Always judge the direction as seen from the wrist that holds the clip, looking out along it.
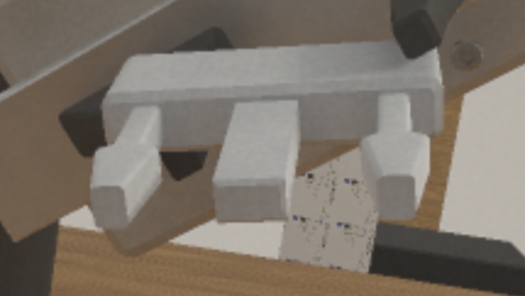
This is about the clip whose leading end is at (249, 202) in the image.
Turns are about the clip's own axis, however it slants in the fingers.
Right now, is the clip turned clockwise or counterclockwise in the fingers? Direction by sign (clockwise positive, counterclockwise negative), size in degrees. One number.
-25.3
